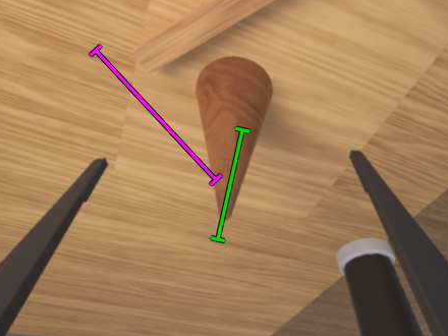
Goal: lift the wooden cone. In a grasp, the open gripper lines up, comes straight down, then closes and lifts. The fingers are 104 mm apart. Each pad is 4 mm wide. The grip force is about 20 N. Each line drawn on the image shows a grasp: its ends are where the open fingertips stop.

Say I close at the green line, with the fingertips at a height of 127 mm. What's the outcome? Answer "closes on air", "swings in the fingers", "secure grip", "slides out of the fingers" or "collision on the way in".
secure grip
